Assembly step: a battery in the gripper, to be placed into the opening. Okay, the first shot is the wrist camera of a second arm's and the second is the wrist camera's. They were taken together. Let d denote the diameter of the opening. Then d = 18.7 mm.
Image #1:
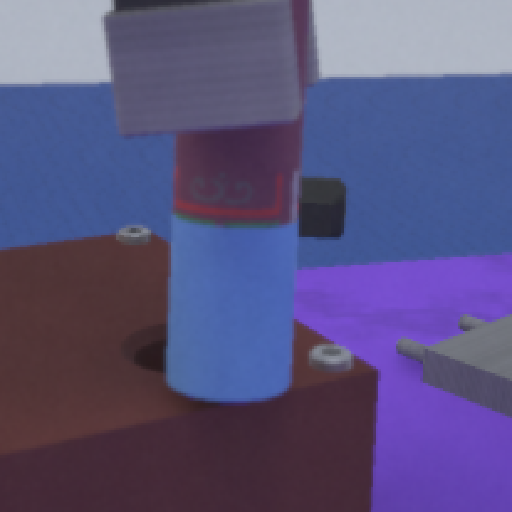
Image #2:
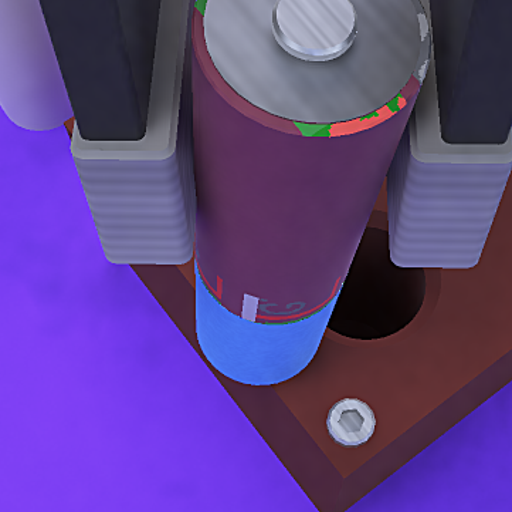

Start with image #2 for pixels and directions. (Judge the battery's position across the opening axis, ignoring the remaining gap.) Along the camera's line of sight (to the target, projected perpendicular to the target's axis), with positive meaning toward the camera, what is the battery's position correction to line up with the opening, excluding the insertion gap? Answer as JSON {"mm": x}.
{"mm": -10}
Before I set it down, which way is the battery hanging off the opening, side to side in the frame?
Left
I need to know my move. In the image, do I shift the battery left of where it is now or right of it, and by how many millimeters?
Right of it, 15 mm
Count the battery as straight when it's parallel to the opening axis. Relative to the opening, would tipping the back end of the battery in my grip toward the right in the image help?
No
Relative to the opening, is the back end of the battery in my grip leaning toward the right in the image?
Yes
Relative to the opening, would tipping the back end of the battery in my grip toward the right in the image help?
No
